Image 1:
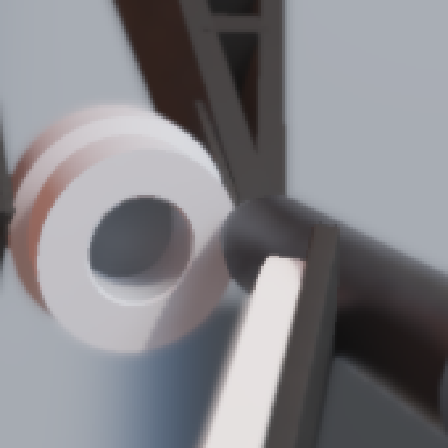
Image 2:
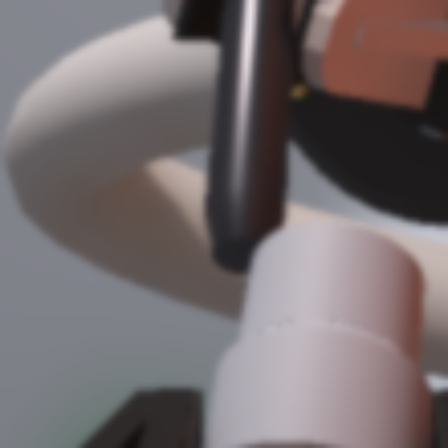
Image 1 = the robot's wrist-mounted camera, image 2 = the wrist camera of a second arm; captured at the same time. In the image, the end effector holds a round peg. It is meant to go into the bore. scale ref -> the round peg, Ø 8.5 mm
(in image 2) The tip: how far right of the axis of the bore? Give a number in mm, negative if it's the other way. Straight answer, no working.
-9.6

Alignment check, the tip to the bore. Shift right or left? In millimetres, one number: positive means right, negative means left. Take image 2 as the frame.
9.6

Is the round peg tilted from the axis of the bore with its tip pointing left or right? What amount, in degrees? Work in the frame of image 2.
right, 6°

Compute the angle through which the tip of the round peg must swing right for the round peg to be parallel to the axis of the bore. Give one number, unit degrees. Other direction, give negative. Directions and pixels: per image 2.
-6

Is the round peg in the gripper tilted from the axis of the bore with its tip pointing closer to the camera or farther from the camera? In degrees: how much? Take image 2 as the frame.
closer, 1°
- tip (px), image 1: [252, 233]
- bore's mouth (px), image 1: [141, 250]
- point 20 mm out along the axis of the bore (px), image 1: [185, 309]
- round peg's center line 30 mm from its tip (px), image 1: [401, 323]
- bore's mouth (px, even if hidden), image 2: [338, 277]
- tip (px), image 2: [242, 256]
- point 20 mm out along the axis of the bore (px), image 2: [357, 117]
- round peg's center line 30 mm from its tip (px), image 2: [258, 31]
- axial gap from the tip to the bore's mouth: 0.4 mm
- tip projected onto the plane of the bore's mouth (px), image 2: [241, 260]
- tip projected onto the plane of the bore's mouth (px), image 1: [251, 232]

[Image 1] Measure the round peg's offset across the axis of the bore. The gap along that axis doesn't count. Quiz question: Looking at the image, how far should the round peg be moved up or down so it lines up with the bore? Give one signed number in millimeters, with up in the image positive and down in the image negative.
-0.7 mm

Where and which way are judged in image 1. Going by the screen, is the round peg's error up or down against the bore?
The error is up on the screen.

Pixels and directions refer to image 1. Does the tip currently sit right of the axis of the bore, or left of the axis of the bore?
right

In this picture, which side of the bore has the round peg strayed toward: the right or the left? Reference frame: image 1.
It has strayed toward the right.
